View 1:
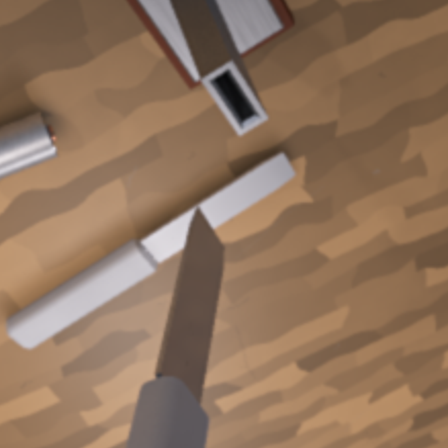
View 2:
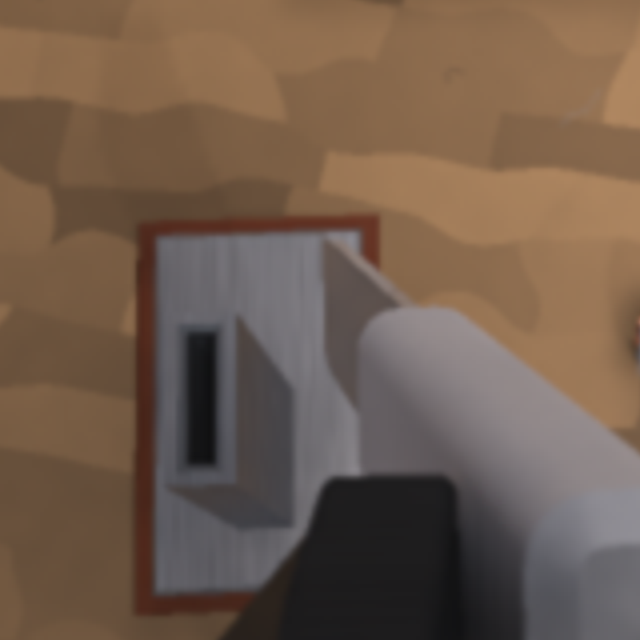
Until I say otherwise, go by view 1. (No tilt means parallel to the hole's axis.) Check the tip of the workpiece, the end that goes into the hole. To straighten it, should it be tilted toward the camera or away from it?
Toward the camera
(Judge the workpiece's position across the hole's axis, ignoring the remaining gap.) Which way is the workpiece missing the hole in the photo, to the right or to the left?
It's missing it to the left.
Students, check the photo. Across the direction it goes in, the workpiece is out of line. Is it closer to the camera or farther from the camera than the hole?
Farther
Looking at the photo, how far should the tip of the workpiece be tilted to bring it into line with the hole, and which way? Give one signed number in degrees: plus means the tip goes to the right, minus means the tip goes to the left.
-16°
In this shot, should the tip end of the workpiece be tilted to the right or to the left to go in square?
It should be tilted to the left.
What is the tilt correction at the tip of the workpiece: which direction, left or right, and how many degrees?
Left, 16°
